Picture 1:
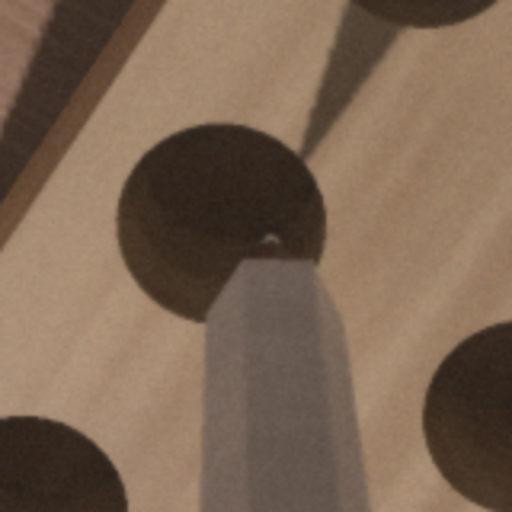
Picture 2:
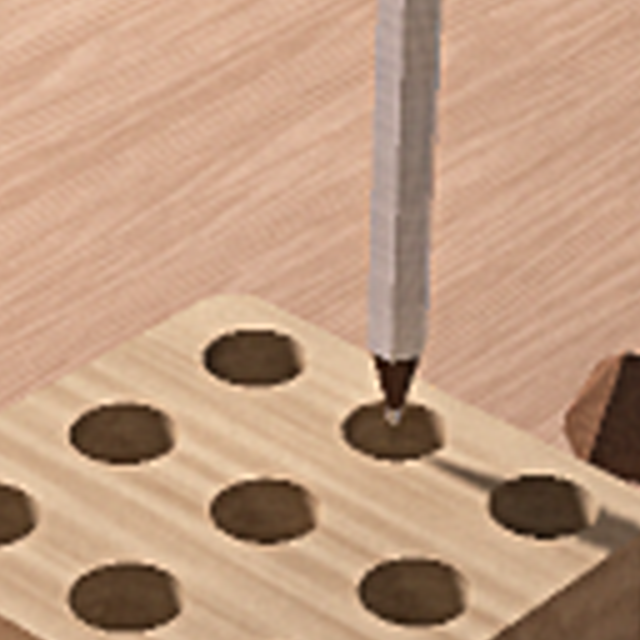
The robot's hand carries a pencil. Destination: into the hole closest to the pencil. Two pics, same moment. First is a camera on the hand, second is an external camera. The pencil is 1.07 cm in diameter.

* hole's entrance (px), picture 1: (221, 225)
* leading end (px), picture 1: (270, 241)
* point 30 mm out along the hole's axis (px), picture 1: (199, 372)
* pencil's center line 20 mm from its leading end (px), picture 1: (275, 334)
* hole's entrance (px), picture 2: (395, 430)
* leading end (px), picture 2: (394, 423)
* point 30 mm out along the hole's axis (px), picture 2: (400, 280)
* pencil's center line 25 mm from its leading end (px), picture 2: (398, 301)
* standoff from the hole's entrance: 4.4 mm
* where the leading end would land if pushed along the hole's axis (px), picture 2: (393, 445)
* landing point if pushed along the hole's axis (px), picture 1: (272, 222)
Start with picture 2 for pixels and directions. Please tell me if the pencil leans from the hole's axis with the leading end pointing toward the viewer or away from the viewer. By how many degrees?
3° away
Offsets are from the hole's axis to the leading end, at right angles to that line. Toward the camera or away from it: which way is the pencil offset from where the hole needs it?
Toward
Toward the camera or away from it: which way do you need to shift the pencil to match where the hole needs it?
Away
